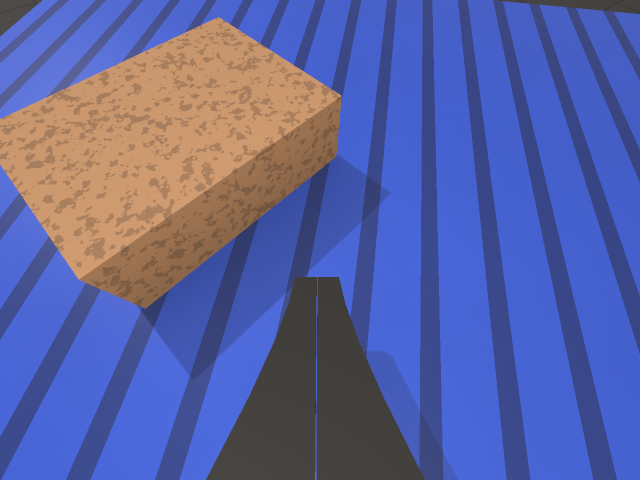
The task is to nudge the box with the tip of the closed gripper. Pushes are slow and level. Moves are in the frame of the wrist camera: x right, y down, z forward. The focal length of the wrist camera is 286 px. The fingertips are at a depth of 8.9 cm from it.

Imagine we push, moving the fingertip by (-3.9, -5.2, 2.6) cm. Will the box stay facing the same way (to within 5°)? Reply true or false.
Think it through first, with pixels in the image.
The push goes from (317, 292) to (220, 151).
In the image, it goes mostly up.
The center of mass is at (186, 145). Projected to the push's height, it's at (181, 136).
The push's line passes right of the center of mass.
Pushing up, right of the center of mass, turns it counterclockwise.
Answer: false

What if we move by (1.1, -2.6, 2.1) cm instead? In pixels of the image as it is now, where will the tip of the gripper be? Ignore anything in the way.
(345, 214)

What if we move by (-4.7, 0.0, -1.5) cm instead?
(134, 302)

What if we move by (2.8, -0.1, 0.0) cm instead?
(407, 290)
